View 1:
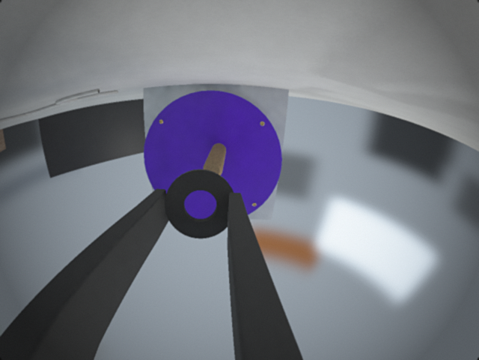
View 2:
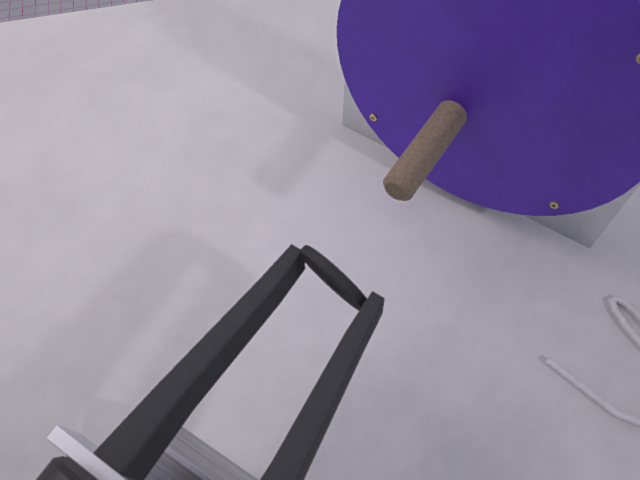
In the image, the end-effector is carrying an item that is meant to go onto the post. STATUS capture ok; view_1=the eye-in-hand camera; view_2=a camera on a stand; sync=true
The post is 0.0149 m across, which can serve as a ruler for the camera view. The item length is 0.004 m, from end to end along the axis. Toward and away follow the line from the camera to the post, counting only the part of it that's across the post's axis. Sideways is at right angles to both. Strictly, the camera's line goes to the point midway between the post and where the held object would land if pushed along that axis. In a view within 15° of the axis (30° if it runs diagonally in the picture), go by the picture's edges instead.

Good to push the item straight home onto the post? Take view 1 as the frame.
Not yet. Swing the item's rear end 6 deg to the left and 17 deg further from the camera, pivoting on its leading end. Move the item 1 mm to the right and 1 mm further from the camera. Then guide it straight on.
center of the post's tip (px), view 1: (212, 170)
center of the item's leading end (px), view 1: (200, 203)
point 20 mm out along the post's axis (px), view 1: (208, 182)
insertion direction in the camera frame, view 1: [-0.02, -0.42, 0.91]
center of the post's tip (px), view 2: (395, 191)
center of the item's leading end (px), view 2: (337, 274)
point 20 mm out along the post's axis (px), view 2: (371, 223)
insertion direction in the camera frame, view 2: [0.55, -0.72, 0.43]
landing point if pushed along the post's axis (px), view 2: (396, 193)
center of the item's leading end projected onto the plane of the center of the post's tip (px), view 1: (211, 169)

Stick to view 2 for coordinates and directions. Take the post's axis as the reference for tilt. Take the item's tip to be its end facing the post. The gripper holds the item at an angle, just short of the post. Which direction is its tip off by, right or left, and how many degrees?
Right, 7 degrees

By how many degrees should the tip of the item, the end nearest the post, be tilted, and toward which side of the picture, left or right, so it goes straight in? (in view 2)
7° to the left
